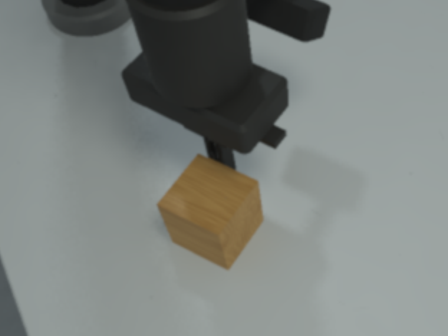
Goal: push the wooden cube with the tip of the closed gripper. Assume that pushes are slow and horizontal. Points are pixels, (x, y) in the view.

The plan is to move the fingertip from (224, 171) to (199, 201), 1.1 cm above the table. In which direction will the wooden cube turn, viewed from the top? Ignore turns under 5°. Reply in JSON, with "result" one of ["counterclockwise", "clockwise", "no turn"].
{"result": "counterclockwise"}
